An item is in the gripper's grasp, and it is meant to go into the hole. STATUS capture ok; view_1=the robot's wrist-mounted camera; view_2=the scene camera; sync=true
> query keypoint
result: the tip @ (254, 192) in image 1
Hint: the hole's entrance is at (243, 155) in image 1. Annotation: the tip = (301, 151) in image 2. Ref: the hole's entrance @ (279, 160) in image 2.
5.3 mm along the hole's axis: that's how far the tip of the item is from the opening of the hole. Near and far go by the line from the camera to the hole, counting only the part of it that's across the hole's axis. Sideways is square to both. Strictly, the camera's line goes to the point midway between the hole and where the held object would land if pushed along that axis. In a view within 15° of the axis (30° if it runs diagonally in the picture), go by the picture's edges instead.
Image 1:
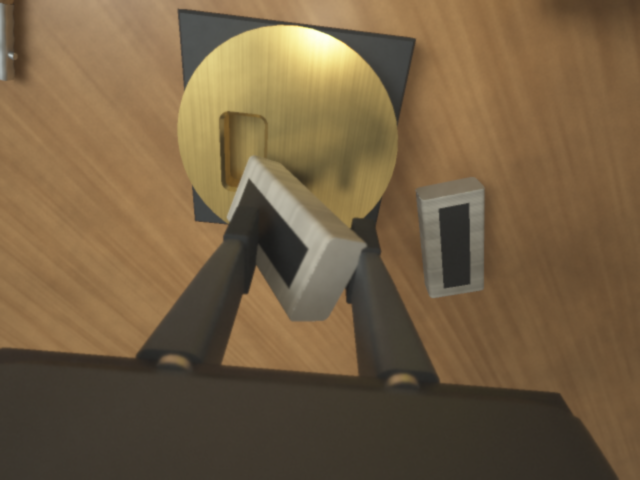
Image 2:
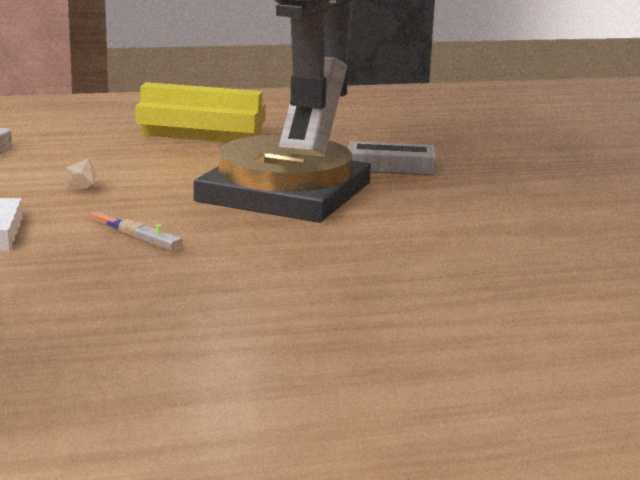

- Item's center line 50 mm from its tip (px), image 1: (321, 275)
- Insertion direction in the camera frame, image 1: [0.01, -0.52, 0.85]
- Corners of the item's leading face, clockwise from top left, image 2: (276, 146), (311, 149), (326, 156), (291, 153)
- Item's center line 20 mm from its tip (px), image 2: (310, 117)
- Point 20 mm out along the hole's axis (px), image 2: (279, 125)
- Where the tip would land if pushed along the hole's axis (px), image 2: (301, 160)
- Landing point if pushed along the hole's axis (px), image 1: (256, 186)
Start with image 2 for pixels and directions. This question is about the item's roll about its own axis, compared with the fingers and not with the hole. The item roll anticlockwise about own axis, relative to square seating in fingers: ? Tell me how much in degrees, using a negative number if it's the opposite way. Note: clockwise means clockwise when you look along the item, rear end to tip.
-21
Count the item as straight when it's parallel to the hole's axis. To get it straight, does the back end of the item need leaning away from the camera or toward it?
Toward the camera
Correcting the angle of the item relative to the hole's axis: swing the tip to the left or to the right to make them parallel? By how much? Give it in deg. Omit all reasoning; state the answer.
Right, 13°
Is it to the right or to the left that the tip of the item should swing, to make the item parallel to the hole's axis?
Right
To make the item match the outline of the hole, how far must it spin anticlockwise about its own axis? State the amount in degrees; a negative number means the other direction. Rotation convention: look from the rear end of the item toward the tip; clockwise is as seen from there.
21
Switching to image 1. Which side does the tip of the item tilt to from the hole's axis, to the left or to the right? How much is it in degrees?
Left, 28°
